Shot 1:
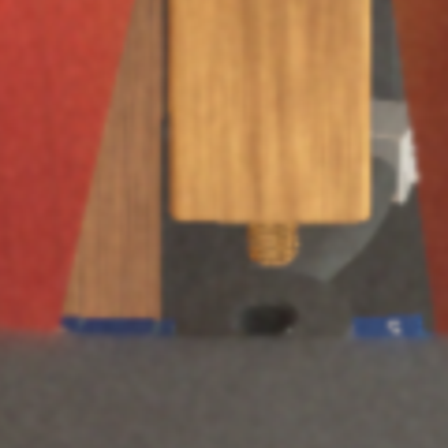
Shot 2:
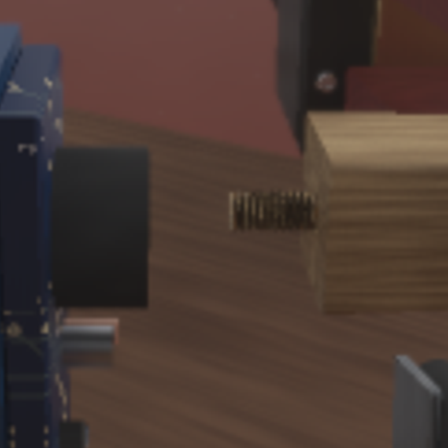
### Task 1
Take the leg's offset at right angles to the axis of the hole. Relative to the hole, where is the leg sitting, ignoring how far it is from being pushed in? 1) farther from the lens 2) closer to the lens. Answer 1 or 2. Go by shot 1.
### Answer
2
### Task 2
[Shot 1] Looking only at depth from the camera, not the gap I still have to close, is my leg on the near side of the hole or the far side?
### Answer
It's on the near side.
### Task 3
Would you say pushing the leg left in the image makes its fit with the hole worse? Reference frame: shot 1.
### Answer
No
